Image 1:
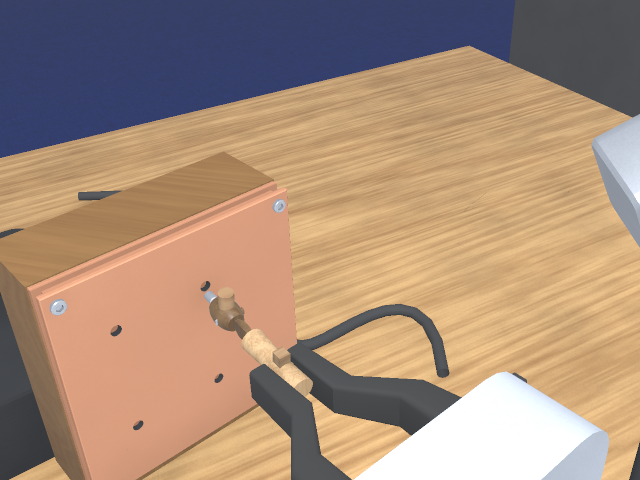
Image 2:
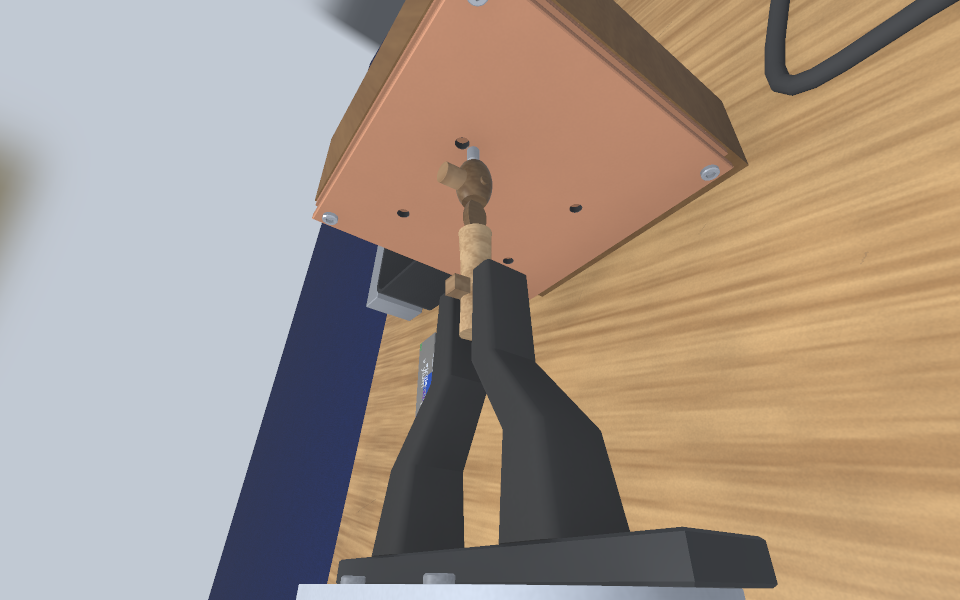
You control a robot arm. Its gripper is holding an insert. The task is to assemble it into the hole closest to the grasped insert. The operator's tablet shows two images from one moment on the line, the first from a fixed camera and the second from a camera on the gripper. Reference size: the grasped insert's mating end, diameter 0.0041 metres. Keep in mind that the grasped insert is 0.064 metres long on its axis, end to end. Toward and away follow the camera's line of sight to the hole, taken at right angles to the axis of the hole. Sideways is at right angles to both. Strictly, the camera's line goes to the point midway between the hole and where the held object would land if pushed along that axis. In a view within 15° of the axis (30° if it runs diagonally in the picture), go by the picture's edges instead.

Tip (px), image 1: (208, 294)
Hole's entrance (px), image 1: (205, 286)
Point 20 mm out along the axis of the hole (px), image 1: (234, 308)
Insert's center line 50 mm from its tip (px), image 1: (279, 366)
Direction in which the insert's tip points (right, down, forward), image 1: [-0.61, -0.49, 0.62]
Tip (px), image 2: (473, 150)
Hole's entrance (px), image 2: (462, 143)
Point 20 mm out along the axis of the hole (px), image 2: (460, 188)
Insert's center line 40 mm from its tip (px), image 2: (475, 256)
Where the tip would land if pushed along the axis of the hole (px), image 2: (473, 148)
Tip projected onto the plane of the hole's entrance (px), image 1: (207, 294)
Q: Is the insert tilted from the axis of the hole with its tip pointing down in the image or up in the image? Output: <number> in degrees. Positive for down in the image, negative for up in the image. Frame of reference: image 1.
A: -5.5
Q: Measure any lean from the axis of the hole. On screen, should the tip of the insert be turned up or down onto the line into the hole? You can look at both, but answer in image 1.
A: down
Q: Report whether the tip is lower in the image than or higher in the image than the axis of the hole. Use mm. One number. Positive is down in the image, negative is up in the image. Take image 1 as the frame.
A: +2.1
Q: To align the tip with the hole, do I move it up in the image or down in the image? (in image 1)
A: Up
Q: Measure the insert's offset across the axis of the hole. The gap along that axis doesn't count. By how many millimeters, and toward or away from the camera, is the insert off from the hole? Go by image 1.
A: 3.5 mm away from the camera.
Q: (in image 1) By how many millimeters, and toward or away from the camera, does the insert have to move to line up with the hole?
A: 3.5 mm toward the camera.
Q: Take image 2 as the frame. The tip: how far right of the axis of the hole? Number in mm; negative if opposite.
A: +3.6
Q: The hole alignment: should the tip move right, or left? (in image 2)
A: Left
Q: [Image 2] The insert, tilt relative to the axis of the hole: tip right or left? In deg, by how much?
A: Left, 2.4°
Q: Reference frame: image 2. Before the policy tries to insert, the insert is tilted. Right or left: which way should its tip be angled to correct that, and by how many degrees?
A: Right, 2.4 degrees
